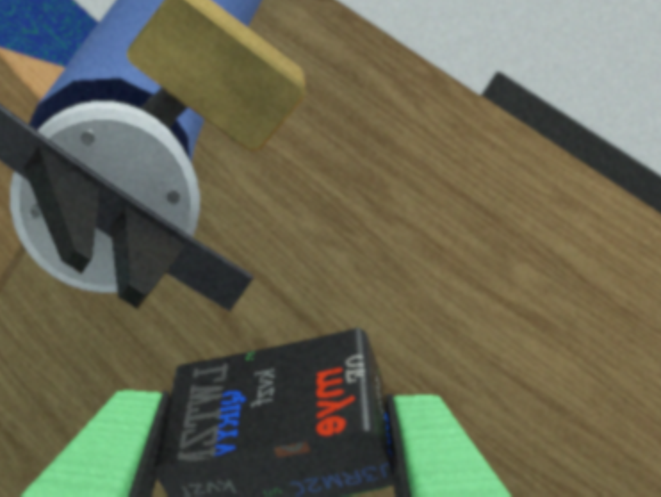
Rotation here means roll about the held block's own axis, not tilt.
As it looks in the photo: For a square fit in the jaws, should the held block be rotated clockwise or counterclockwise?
Clockwise

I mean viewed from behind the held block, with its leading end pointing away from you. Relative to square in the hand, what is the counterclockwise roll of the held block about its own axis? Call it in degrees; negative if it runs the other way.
17

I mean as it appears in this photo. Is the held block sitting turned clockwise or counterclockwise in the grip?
Counterclockwise
